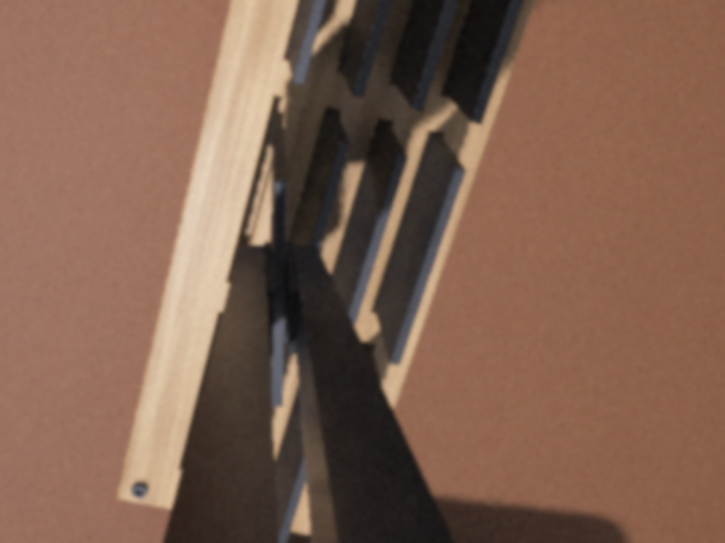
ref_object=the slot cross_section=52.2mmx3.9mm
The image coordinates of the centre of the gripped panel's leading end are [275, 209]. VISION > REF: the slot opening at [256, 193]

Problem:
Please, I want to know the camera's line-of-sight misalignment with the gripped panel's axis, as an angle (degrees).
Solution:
29°
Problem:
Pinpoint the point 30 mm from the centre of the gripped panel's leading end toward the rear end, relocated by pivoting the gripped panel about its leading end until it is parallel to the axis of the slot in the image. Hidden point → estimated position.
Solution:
[281, 279]
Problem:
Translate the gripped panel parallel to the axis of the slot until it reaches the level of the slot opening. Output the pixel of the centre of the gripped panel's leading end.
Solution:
[274, 195]
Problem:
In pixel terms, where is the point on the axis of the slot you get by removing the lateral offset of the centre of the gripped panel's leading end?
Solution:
[257, 207]
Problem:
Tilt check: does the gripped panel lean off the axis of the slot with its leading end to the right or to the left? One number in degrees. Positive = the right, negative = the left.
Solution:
1
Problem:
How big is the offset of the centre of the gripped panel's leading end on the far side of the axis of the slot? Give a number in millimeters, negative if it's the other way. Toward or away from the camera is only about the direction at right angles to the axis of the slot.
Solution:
1
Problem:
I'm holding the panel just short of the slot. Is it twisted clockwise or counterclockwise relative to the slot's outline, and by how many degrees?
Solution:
Counterclockwise, 13 degrees.
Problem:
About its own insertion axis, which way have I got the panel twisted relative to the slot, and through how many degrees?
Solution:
Counterclockwise, through 13 degrees.
